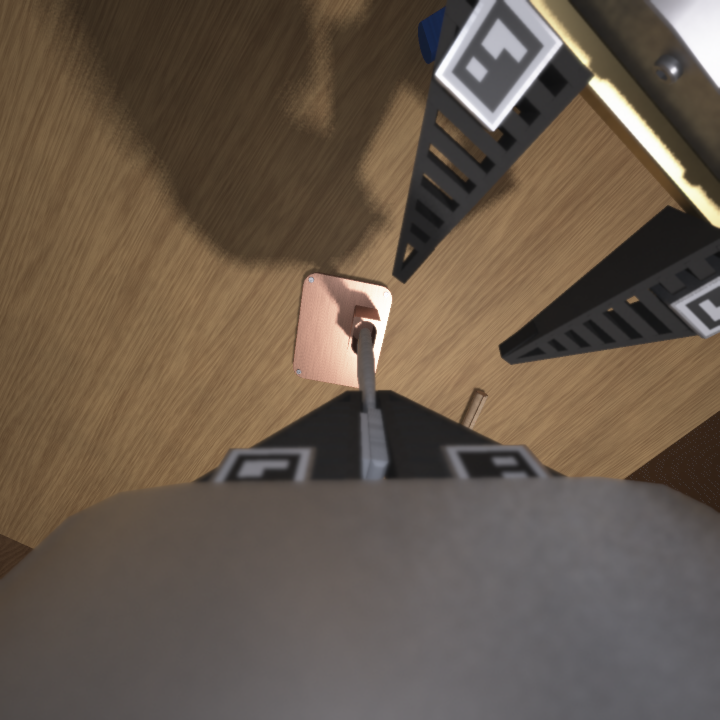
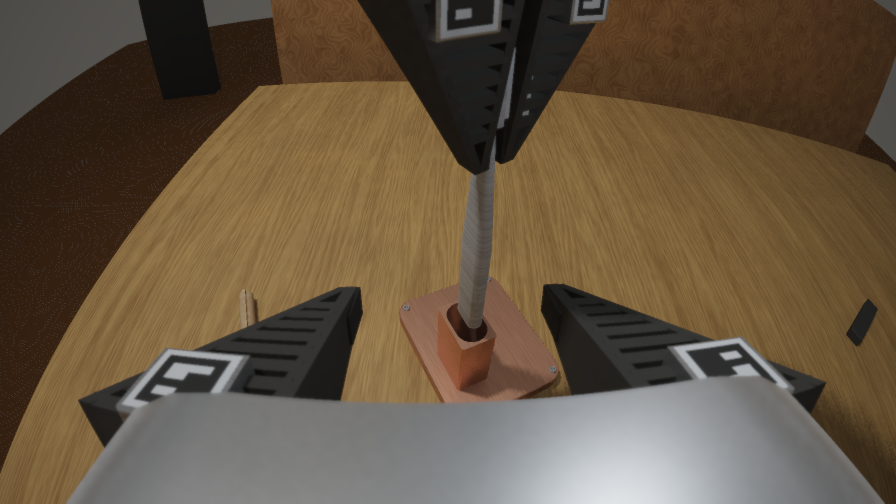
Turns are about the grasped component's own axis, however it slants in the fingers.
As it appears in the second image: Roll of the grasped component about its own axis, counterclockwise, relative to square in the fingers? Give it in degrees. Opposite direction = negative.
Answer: -11.5
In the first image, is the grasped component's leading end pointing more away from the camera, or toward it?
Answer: away
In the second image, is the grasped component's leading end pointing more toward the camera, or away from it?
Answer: away
